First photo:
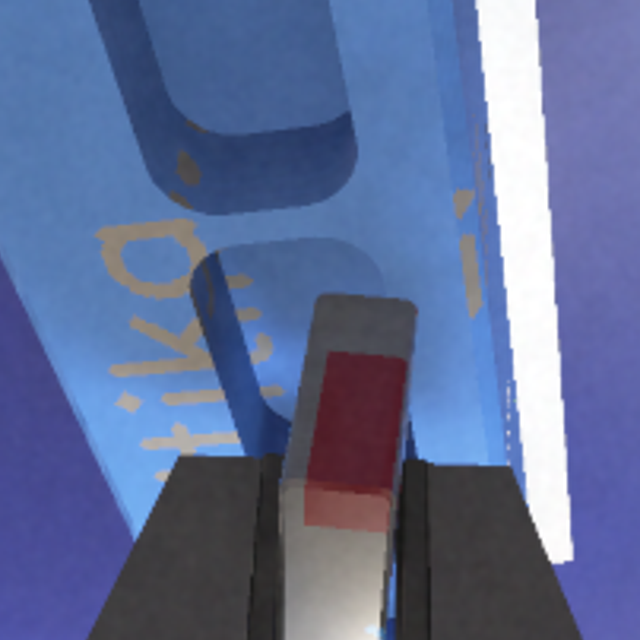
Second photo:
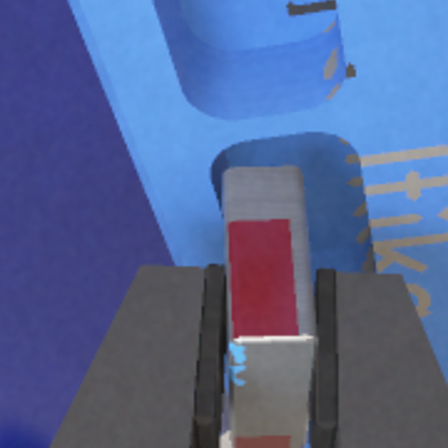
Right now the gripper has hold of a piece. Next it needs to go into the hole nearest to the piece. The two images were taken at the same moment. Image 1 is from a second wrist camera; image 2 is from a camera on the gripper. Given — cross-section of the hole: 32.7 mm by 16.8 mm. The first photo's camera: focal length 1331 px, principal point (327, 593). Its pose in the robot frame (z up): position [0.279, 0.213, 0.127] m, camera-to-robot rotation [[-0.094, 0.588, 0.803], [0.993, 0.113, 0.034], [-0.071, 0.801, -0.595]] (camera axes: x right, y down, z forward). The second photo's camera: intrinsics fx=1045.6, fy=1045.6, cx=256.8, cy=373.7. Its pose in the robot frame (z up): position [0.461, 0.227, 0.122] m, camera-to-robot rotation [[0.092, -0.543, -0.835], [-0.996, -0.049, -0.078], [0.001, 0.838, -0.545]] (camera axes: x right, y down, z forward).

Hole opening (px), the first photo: (311, 384)
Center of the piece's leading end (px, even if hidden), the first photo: (361, 400)
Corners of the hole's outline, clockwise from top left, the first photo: (174, 251), (373, 230), (425, 494), (262, 505)
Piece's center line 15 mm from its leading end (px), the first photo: (343, 520)
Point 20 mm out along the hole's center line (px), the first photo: (292, 554)
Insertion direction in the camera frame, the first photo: [0.07, -0.80, 0.59]
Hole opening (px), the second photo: (300, 234)
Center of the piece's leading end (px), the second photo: (261, 234)
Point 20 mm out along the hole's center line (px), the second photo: (304, 374)
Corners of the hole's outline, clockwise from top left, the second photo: (200, 147), (354, 125), (382, 307), (256, 321)
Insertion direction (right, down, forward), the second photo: [0.00, -0.84, 0.55]
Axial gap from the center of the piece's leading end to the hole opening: 0.8 mm
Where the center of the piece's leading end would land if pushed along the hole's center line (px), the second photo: (260, 229)
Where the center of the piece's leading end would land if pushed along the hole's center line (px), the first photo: (362, 394)
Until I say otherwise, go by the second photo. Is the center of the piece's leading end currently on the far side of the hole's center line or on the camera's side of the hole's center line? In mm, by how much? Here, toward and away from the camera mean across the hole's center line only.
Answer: 1.1 mm to the camera's side
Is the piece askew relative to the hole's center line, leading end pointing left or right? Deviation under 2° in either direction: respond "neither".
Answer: Left
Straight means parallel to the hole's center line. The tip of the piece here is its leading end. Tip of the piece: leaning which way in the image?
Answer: Left
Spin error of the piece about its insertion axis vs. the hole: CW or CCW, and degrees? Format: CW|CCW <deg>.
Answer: CW 11.5
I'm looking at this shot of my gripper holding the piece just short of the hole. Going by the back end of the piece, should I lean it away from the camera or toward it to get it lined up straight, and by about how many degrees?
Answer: Toward the camera, 2.3°
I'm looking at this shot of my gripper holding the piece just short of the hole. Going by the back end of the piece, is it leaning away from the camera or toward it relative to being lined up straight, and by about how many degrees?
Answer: Away from the camera, 2.3°
